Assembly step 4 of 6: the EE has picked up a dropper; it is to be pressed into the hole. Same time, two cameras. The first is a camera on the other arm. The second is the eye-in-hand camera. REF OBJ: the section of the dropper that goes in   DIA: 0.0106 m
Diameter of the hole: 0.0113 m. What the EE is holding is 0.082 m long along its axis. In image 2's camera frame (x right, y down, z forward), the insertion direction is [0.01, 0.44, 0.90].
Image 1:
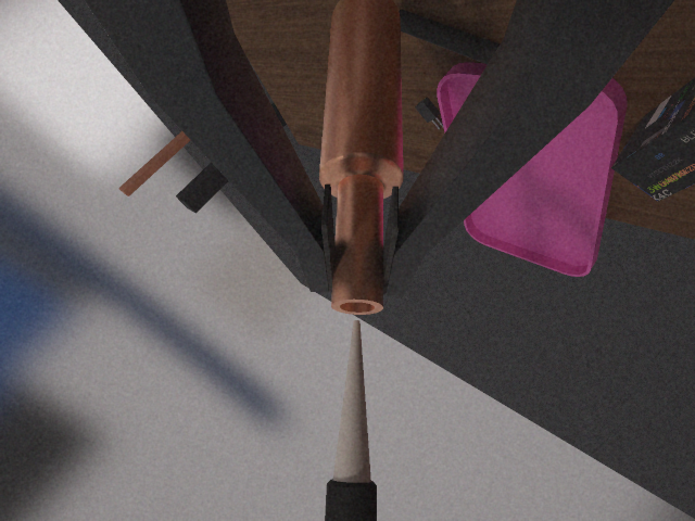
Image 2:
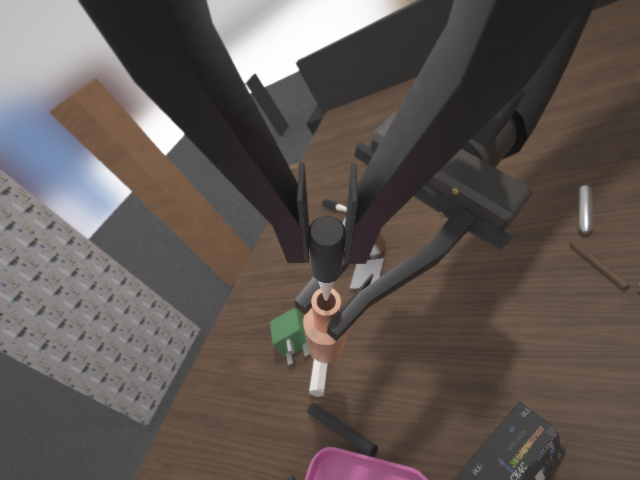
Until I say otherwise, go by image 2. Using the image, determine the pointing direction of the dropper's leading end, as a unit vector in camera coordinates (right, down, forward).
[0.01, 0.44, 0.90]

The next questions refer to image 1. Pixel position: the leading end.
(356, 321)

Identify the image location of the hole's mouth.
(357, 307)

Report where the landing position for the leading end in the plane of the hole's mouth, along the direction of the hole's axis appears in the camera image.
(357, 307)

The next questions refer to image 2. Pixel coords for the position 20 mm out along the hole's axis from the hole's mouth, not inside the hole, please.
(326, 290)

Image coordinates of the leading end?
(326, 298)

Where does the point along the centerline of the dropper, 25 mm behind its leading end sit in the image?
(326, 284)

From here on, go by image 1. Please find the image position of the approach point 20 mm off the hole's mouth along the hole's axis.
(355, 370)

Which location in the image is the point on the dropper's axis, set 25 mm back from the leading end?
(354, 404)

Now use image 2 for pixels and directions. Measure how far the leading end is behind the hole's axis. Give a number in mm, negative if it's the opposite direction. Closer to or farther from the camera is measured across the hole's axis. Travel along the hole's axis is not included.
0.0

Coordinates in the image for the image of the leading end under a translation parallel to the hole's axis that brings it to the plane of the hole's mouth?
(326, 301)

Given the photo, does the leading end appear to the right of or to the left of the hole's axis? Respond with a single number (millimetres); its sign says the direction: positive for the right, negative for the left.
0.0

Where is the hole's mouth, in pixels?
(326, 301)

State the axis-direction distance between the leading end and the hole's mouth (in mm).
4.5

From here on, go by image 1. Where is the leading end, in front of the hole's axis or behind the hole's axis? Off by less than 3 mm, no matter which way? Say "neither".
neither
